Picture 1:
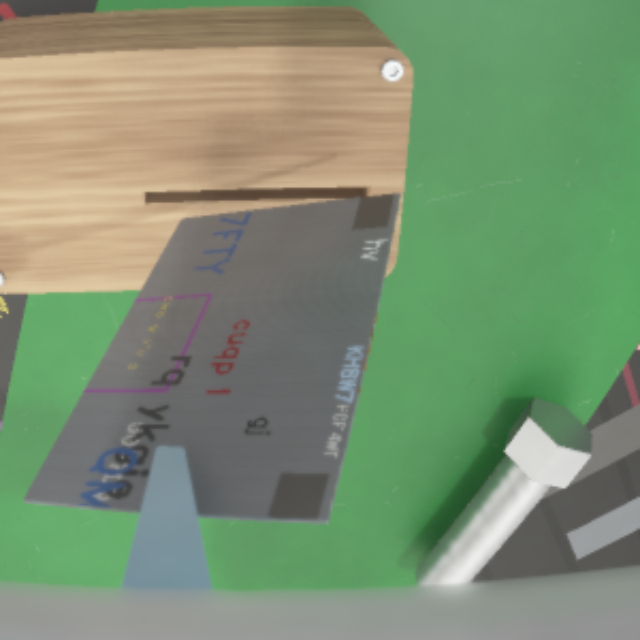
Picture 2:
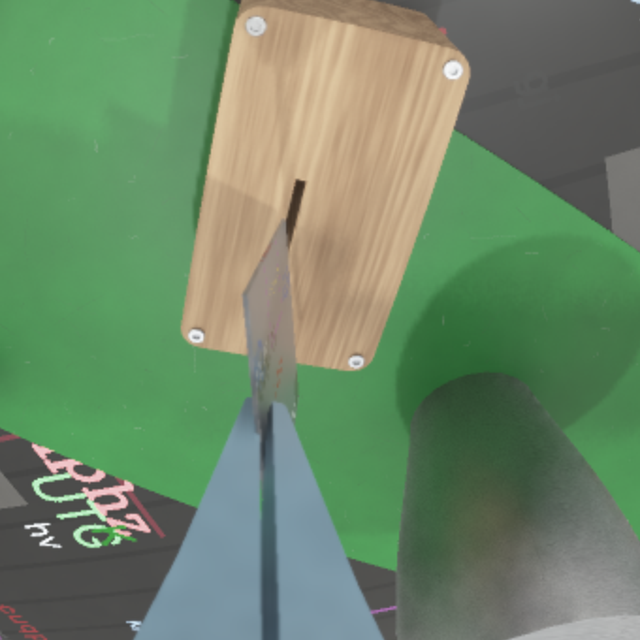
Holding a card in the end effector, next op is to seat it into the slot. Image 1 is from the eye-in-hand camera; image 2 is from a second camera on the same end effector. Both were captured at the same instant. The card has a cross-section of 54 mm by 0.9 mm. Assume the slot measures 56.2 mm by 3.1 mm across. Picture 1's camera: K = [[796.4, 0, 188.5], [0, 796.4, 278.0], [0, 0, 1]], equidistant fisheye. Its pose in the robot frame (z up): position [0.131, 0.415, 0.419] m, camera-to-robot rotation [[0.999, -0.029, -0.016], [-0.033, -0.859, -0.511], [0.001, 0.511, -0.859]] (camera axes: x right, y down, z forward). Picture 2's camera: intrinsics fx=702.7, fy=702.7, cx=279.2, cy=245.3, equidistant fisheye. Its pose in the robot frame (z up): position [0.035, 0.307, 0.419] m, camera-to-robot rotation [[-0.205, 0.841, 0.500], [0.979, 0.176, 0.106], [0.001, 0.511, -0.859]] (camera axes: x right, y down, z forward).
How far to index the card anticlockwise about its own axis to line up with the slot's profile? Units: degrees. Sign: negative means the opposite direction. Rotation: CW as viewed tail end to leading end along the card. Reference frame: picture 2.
-17

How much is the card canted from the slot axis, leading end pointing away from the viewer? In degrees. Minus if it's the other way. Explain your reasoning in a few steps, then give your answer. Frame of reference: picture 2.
If it were straight, the card would be seen about 36° from end-on
It's seen about 16° from end-on
Its tail end leans 36 - 16 = 20° toward the viewer, so its leading end points away from the viewer
Answer: 20

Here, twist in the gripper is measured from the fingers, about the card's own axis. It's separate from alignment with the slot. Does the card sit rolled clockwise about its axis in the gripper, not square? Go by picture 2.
no

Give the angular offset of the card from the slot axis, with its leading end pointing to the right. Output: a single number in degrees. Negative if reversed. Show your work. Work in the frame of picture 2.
Leading end at (290, 310)
50 mm back along its center line: (276, 371)
If it were straight, that would be at (293, 435)
The difference has a component of 16.4 px to the left
At about 4.41 px/mm, that's 16.4 / 4.41 = 3.7 mm
Its tail end leans asin(3.7 / 50) = 4° that way, so its leading end points to the right
Answer: 4

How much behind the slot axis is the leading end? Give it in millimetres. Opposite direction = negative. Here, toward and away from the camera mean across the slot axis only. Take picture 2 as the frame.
6.3

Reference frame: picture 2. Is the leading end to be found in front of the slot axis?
no

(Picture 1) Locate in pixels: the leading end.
(286, 206)

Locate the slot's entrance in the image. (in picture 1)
(257, 195)

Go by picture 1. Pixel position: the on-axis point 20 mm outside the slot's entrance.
(263, 232)

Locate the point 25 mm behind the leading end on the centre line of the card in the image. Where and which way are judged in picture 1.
(259, 273)

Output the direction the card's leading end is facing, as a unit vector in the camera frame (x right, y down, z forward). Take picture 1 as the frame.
[0.31, -0.62, 0.72]

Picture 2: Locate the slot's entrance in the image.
(280, 263)

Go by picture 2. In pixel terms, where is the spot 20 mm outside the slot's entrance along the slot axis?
(281, 301)

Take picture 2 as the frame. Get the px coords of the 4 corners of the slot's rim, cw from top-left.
(295, 180), (306, 182), (267, 335), (258, 334)

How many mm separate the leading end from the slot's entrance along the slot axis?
15.5 mm

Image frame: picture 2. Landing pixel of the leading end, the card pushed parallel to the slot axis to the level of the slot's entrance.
(290, 280)

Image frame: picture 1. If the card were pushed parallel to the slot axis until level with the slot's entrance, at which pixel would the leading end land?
(279, 179)

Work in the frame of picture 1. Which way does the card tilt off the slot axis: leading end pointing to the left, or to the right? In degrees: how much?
20° right

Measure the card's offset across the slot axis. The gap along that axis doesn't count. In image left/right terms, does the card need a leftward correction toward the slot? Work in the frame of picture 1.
Yes
